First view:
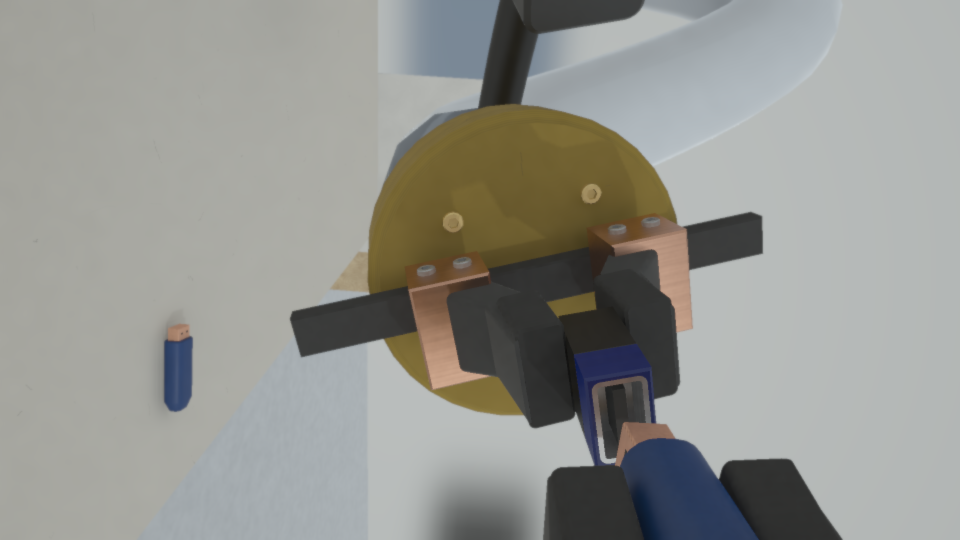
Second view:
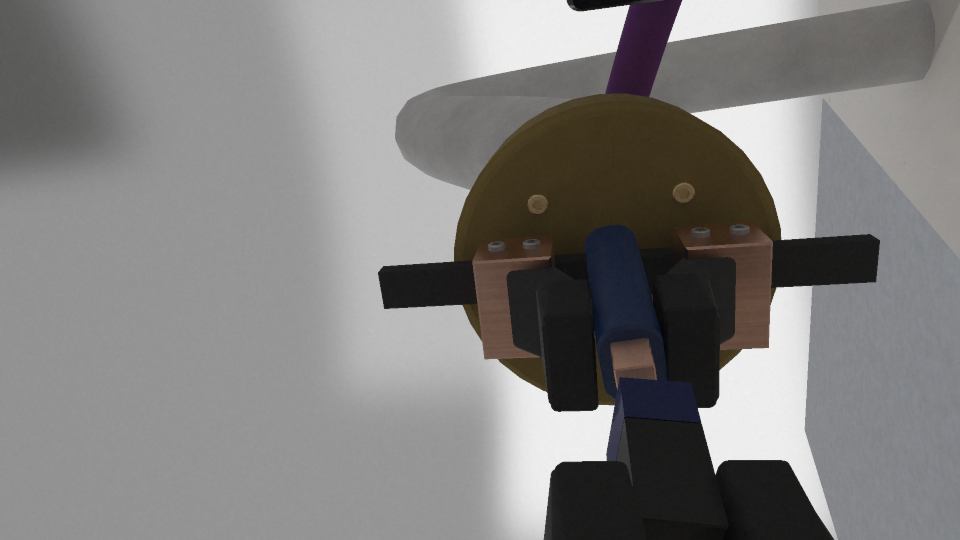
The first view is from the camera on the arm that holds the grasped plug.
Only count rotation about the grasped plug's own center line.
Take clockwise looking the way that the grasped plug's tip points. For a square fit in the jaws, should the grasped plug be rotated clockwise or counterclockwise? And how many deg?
counterclockwise, 6°
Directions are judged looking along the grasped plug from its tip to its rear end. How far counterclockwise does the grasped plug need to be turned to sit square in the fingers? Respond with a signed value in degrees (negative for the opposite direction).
-6
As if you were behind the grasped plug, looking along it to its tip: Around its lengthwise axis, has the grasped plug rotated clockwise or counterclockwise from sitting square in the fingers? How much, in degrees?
clockwise, 6°
